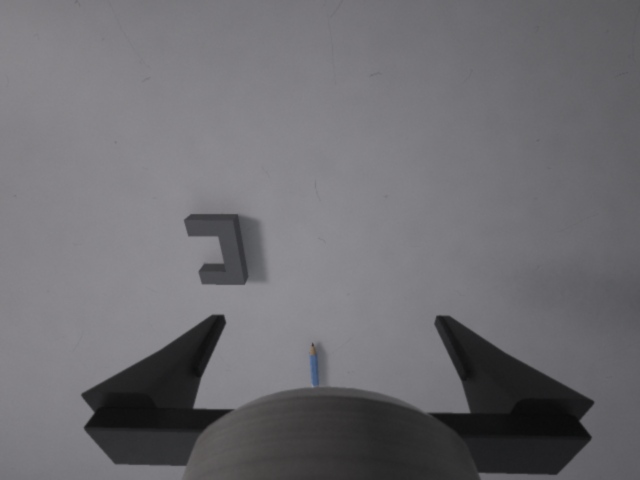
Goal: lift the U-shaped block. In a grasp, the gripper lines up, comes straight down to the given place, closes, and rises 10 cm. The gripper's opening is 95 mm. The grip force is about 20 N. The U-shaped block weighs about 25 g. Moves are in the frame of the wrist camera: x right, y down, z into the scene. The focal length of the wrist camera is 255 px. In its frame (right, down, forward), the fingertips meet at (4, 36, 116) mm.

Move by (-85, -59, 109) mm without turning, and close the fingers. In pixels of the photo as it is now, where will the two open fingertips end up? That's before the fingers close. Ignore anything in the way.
(175, 214) and (281, 213)

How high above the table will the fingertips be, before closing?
6 mm

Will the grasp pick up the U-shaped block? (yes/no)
no
